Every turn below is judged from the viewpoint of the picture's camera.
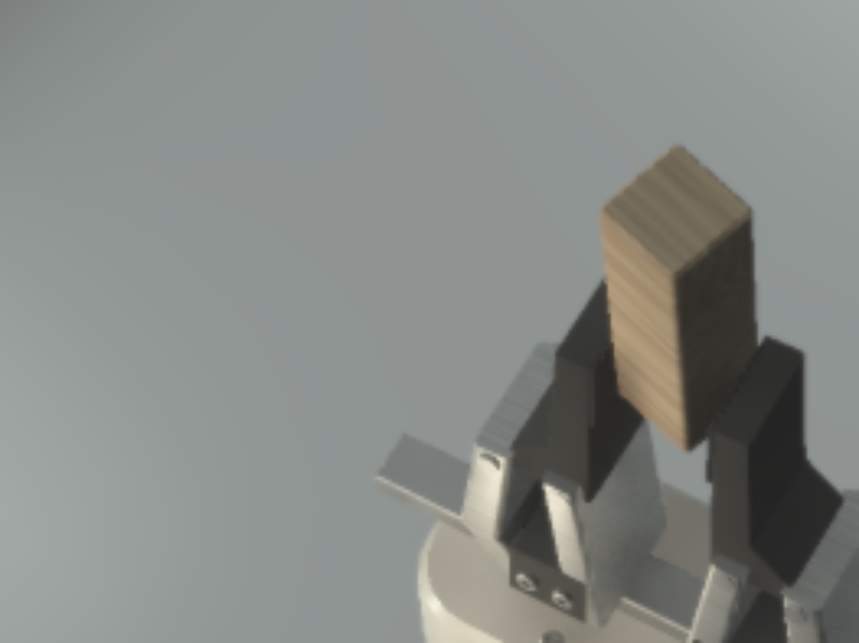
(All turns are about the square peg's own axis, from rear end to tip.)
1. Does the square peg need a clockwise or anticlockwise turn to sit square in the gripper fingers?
anticlockwise

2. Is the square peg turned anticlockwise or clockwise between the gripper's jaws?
clockwise
